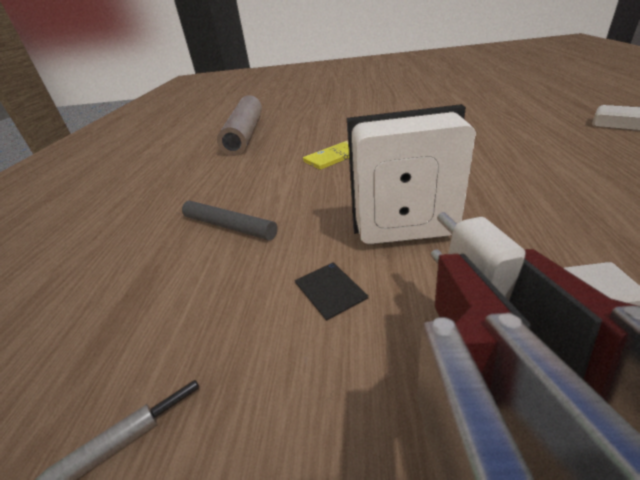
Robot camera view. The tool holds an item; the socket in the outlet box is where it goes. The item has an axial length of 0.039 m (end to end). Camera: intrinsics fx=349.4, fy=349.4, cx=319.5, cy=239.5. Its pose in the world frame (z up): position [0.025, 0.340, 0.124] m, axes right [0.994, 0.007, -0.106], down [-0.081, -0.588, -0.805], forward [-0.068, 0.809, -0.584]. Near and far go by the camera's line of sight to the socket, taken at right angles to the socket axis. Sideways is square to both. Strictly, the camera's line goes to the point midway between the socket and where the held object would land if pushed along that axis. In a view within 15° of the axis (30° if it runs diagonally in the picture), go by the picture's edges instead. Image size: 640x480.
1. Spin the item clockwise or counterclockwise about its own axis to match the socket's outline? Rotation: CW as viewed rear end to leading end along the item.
counterclockwise
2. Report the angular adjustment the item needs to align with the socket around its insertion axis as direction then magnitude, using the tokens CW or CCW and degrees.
CCW 3
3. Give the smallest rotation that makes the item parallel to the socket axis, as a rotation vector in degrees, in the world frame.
[-1, 0, -13]
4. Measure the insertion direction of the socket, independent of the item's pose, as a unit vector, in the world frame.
[-0.04, 1.00, 0.00]
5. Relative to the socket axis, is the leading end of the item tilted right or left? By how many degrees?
11° left
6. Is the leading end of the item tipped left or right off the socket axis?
left
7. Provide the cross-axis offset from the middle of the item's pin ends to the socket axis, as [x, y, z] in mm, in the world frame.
[-5.6, -0.2, 0.4]
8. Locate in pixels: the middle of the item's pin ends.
x=437, y=235
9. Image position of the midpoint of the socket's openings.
x=404, y=194
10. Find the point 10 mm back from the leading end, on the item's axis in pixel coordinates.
x=450, y=248
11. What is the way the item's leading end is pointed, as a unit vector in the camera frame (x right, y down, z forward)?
[-0.25, -0.56, 0.79]
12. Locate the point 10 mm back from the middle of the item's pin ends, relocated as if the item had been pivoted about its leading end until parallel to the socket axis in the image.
x=445, y=249
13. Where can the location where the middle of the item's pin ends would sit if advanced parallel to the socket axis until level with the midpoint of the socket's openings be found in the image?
x=416, y=194
